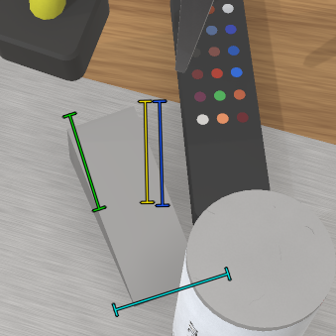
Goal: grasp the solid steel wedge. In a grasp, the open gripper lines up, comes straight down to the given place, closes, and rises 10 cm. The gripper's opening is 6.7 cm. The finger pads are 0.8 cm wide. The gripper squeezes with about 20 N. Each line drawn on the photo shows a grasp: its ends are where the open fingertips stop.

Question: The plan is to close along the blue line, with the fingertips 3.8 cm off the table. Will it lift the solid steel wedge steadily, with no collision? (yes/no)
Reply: no
